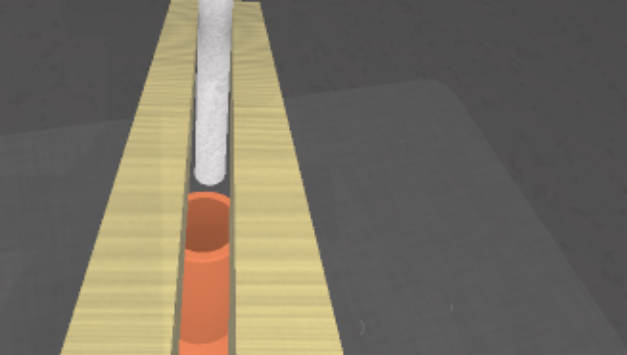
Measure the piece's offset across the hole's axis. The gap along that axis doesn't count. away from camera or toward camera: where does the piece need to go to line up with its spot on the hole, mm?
toward camera, 3 mm
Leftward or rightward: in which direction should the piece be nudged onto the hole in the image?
Leftward
